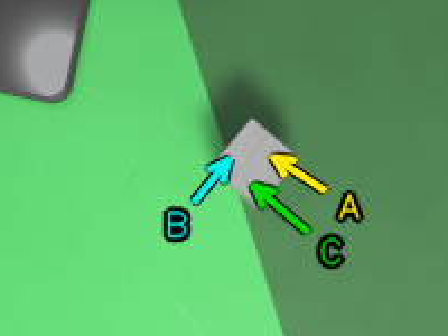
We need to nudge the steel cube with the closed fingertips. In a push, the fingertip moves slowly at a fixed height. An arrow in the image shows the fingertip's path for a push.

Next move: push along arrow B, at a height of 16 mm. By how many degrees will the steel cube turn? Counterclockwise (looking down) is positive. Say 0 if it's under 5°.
-33

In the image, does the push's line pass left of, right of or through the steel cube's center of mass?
Left of it

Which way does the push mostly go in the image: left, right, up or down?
up

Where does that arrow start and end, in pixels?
From (195, 200) to (228, 160)
